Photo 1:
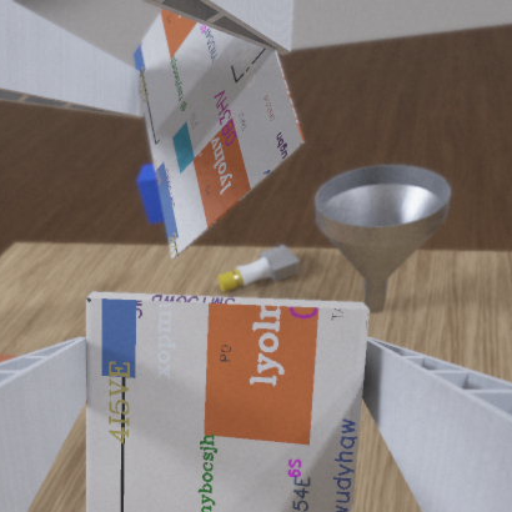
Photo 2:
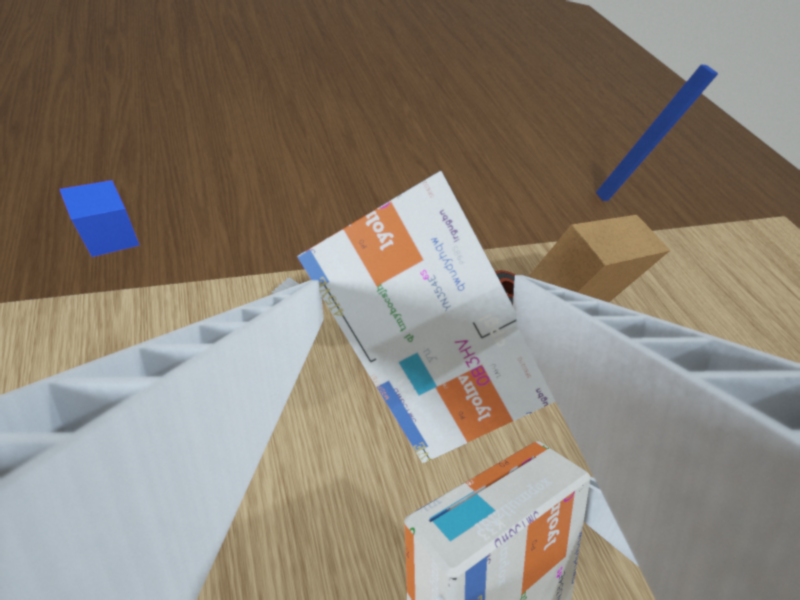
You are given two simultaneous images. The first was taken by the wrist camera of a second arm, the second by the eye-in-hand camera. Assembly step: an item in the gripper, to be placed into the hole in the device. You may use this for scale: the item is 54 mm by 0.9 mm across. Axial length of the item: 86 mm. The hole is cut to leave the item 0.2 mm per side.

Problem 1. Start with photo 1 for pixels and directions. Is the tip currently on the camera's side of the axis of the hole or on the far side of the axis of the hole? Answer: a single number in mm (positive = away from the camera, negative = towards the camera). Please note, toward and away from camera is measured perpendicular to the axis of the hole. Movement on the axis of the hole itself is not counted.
0.0
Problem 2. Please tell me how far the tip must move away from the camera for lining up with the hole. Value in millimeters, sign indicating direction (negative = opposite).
0.0
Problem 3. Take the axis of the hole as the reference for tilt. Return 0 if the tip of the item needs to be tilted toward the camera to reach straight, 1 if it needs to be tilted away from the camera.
1
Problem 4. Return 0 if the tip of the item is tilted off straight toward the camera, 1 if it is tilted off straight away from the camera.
0
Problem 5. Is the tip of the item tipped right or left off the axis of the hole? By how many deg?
right, 13 degrees
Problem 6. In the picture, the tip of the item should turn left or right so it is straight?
left
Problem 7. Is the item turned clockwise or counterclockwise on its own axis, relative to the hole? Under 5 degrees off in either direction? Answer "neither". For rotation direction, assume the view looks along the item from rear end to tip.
clockwise
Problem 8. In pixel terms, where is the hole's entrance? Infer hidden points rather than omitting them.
(225, 297)
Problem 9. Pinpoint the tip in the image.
(229, 209)
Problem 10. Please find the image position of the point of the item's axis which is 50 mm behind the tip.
(196, 71)
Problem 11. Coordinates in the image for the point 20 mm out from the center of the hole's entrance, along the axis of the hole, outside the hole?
(228, 223)
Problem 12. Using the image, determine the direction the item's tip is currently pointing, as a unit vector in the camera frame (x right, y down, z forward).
[0.20, 0.93, -0.30]
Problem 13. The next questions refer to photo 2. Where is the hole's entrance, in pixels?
(487, 485)
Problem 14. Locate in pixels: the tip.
(490, 431)
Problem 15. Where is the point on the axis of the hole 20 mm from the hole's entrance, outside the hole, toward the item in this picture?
(489, 440)
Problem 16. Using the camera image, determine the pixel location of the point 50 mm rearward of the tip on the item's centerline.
(421, 310)
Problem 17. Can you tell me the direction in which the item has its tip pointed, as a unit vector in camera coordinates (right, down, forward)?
[0.49, 0.86, 0.14]
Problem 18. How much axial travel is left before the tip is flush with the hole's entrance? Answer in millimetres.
23.8 mm
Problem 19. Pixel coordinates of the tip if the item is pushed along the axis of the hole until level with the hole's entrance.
(487, 485)
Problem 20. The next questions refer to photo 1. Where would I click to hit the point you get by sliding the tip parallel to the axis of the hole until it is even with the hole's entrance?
(225, 297)
